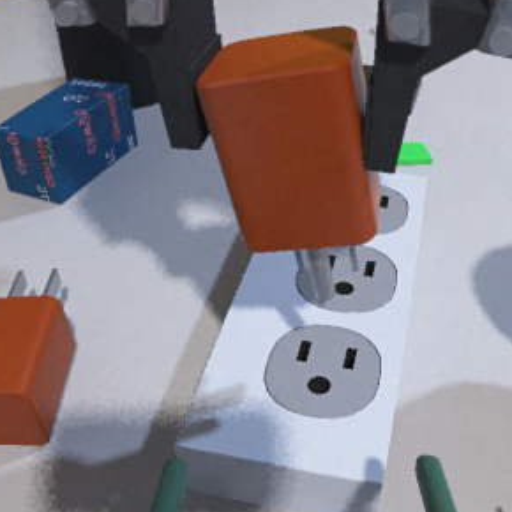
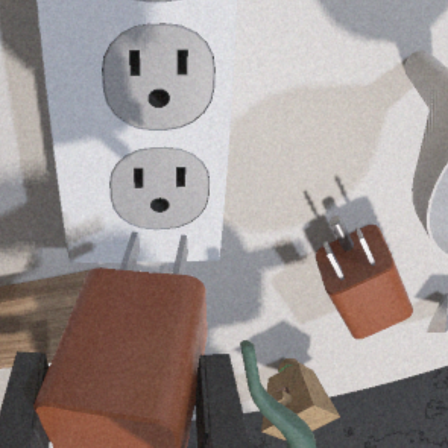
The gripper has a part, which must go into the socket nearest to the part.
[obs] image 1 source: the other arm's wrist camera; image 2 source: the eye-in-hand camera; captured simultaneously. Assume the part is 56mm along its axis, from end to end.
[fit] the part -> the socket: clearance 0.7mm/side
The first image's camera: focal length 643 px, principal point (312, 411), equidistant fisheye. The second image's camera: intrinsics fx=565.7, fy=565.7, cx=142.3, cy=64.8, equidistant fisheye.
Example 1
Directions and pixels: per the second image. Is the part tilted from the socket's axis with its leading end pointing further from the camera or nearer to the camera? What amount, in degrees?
1° further
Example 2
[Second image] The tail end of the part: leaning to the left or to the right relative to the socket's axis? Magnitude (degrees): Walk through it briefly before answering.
Leading end at (162, 255)
50 mm back along its center line: (116, 419)
If it were straight, that would be at (167, 424)
The difference has a component of 50.6 px to the left
At about 4.95 px/mm, that's 50.6 / 4.95 = 10.2 mm
Its tail end leans asin(10.2 / 50) = 12° that way, so its leading end points to the right
So: 12° left
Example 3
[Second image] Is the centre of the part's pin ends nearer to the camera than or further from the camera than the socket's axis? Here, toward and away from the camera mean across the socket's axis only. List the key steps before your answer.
The second image: leading end at (162, 255), socket at (159, 190)
The first image: leading end at (328, 279), socket at (323, 368)
Let g be the gap along the axis, d the offset away from the second image's camera, and s the offset to the right in the second image
s ≈ 0.0 mm
In the second image it looks 17.2 mm out along the axis: 0.63 g + 0.77 d = 17.2
In the first image it looks 21.0 mm out along the axis: 0.66 g - 0.75 d - 0.1 s = 21.0
Solving: g = 29.6 mm, d = -1.9 mm
So: nearer
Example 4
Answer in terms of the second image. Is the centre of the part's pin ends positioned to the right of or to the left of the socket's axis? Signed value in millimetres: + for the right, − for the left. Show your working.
Leading end at (162, 255), socket at (159, 190)
Gap along the axis ≈ 29.6 mm
Pushed straight in, it lands at (159, 185)
Its miss has a component of 0.0 px to the left
Scale that way ≈ 3.28 px/mm
Offset = 0.0 / 3.28 = 0.0 mm
So: 0.0
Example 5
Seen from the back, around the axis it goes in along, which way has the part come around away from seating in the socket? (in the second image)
Counterclockwise
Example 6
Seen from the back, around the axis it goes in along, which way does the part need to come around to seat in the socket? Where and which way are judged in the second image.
Clockwise
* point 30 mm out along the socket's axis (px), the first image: (327, 283)
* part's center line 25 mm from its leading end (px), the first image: (309, 188)
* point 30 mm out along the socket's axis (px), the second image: (162, 261)
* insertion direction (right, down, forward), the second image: [0.00, -0.45, 0.89]
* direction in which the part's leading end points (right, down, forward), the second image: [0.21, -0.43, 0.88]
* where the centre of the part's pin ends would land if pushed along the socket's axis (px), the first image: (324, 363)
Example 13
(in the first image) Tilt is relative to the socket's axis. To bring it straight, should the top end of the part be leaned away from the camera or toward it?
Lean it 2 degrees toward the camera.
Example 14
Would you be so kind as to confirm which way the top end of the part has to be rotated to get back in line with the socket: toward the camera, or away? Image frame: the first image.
Toward
